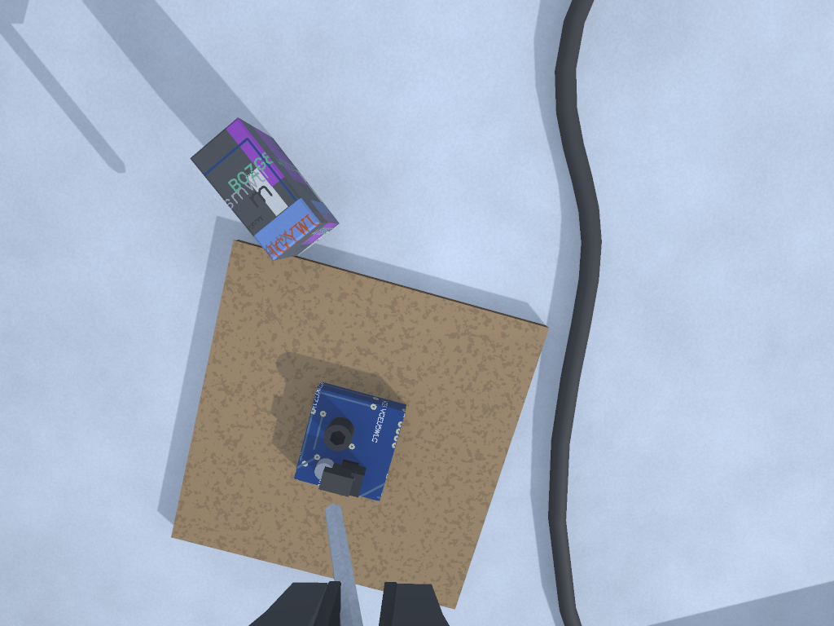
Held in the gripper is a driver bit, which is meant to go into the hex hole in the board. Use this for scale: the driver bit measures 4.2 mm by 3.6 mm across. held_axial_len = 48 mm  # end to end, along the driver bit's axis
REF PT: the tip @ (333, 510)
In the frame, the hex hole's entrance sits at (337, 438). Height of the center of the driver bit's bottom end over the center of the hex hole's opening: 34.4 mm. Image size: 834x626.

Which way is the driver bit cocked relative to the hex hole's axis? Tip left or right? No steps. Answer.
Left
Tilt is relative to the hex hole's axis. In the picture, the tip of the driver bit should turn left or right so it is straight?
right
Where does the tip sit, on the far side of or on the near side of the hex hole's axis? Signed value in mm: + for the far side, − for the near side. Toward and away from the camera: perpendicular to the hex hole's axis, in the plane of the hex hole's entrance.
0
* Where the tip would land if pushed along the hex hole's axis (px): (353, 444)
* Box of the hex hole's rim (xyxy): [329, 430, 345, 445]
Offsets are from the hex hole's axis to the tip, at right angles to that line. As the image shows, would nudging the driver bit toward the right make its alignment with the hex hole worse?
Yes
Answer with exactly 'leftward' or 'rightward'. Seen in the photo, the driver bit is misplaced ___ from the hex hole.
rightward
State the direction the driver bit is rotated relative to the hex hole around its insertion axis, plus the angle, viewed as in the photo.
counterclockwise, 15°
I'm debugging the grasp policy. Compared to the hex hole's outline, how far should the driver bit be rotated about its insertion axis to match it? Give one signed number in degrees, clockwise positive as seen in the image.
15°
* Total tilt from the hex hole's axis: 17 degrees
